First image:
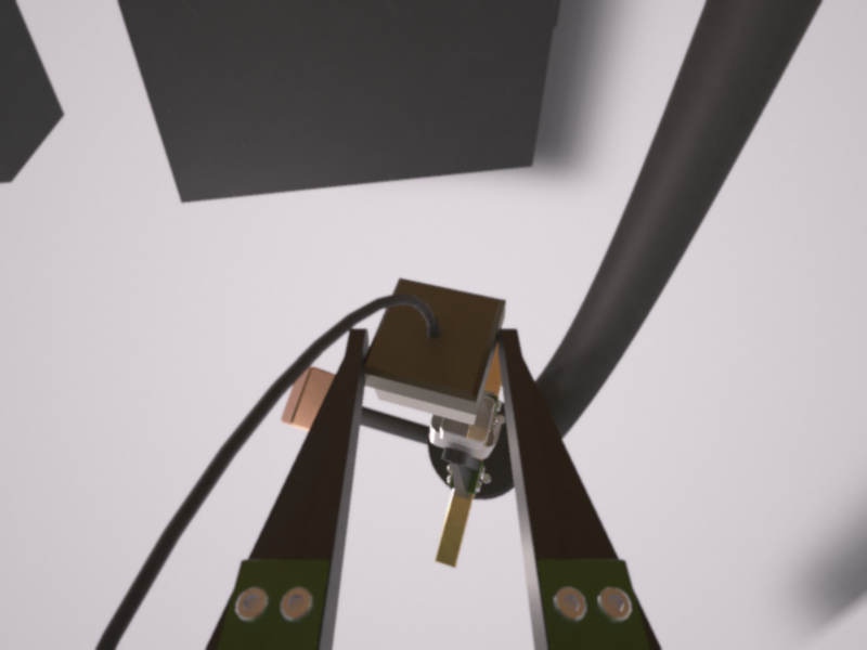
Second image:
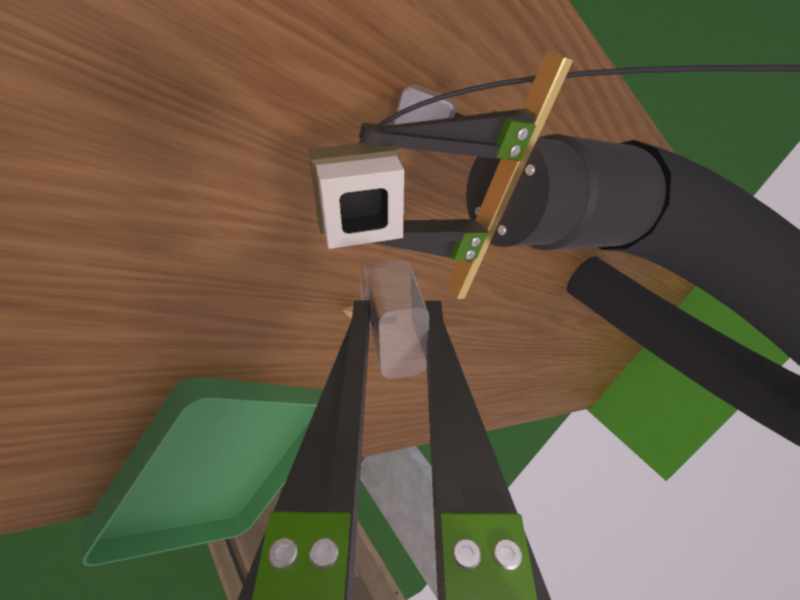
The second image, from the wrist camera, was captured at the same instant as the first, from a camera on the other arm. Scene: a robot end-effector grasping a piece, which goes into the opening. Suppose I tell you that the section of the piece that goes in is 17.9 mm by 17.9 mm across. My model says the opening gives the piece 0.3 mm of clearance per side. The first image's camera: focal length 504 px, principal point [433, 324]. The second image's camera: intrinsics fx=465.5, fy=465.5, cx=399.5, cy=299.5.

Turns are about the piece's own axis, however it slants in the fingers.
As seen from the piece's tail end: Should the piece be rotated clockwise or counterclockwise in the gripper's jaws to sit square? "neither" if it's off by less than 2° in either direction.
neither
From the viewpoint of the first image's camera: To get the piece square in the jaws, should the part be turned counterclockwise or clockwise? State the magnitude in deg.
1° counterclockwise
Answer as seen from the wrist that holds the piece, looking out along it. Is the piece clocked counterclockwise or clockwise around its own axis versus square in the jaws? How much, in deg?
1° counterclockwise
